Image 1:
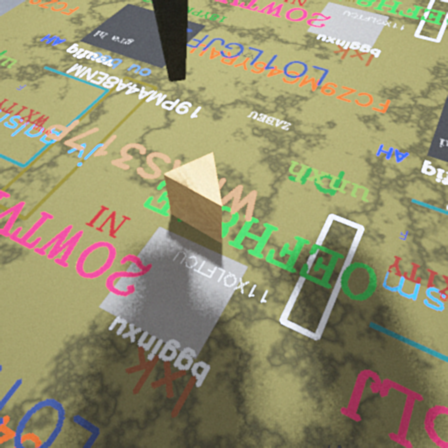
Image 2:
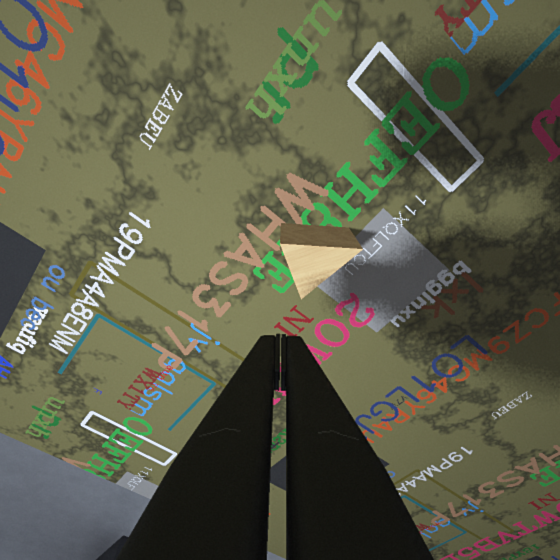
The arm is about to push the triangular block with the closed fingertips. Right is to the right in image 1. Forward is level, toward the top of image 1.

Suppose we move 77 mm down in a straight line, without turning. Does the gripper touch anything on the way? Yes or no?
Yes
